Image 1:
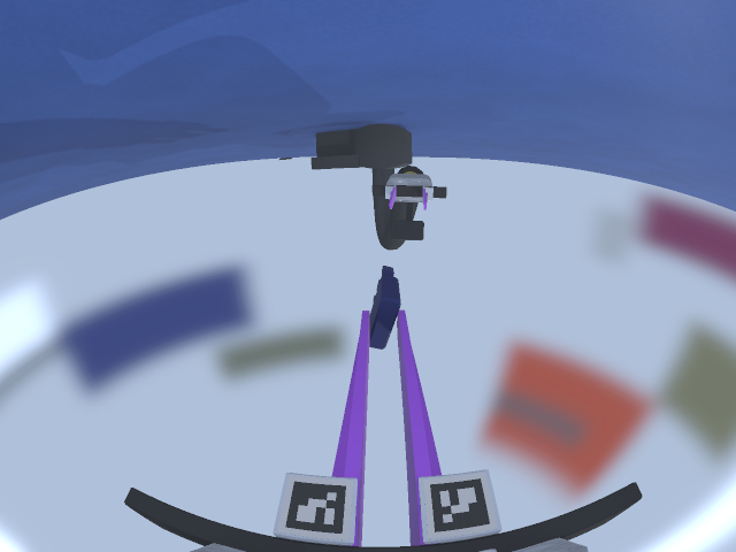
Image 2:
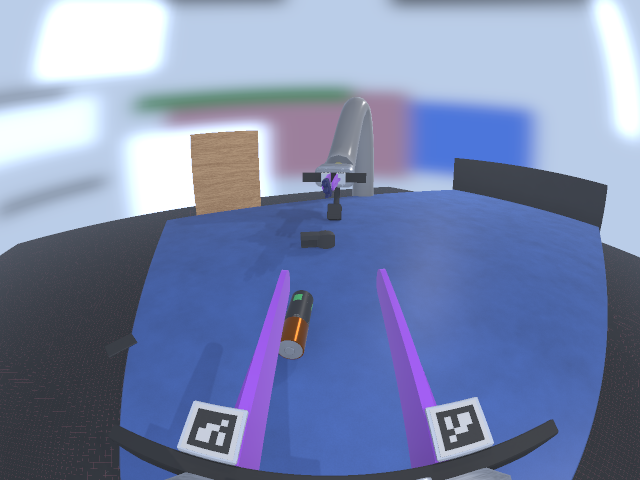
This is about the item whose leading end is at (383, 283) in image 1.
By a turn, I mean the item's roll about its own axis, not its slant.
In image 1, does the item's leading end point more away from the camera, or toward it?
Away
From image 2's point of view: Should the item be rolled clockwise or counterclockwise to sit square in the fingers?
Clockwise
